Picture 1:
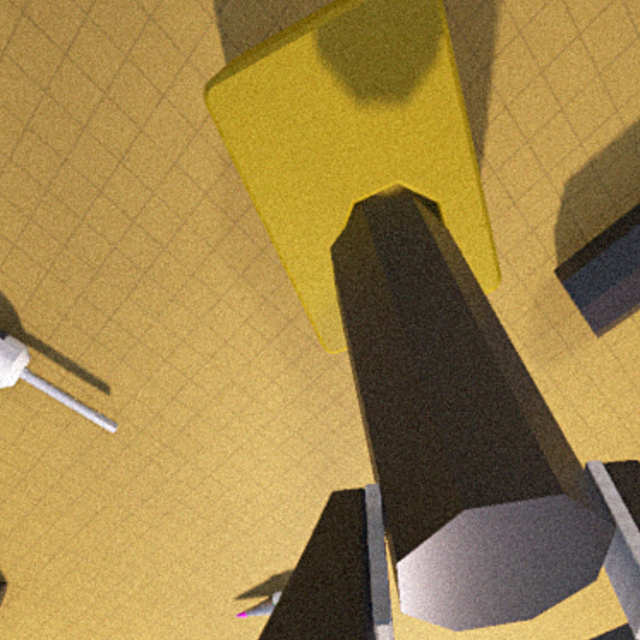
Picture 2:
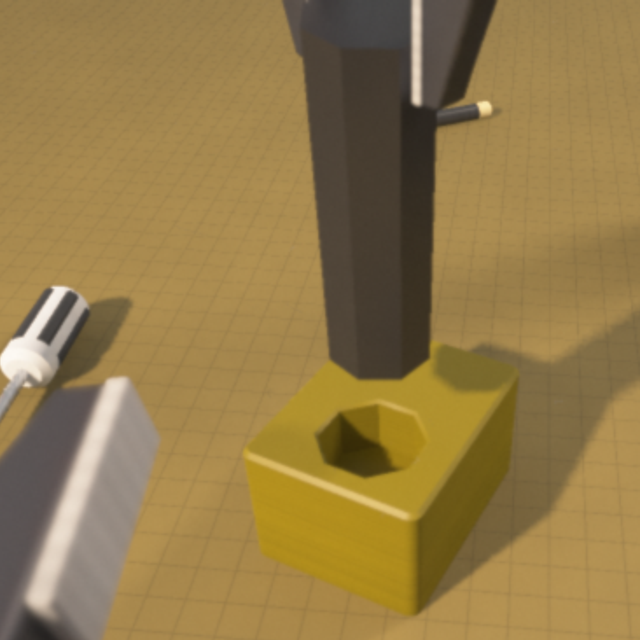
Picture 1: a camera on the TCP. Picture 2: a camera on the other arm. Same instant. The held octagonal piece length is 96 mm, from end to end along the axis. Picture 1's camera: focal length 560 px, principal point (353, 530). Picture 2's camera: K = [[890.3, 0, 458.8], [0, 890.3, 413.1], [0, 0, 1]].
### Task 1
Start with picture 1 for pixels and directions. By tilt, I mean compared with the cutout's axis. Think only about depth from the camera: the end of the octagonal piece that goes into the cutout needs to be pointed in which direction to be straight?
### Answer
Away from the camera
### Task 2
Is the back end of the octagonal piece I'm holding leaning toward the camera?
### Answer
No.
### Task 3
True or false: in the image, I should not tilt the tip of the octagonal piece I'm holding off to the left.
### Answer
True
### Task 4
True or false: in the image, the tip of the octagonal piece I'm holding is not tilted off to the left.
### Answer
False
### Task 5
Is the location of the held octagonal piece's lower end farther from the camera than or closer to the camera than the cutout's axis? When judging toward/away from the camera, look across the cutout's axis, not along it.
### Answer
Closer
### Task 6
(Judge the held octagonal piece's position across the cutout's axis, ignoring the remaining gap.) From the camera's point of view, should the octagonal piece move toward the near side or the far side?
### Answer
Toward the far side.
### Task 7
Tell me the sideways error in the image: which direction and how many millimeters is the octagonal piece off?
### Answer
Left, 1.8 mm
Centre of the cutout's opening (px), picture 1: (394, 249)
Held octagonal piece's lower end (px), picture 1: (390, 263)
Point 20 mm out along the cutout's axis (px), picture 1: (400, 276)
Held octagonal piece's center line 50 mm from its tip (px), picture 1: (432, 379)
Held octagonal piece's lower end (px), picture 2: (379, 344)
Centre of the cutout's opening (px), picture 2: (372, 436)
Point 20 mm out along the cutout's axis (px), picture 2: (370, 386)
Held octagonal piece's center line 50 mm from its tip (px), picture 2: (375, 199)
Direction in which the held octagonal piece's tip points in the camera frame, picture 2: [-0.04, 0.67, 0.75]
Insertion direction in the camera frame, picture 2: [-0.03, 0.75, 0.66]
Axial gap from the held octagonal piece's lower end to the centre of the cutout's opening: 29.8 mm
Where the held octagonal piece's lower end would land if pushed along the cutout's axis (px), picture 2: (382, 420)
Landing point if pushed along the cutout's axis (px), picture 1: (382, 224)
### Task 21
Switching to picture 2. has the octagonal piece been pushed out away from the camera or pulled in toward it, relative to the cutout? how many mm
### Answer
pushed out away from the camera, 7.1 mm
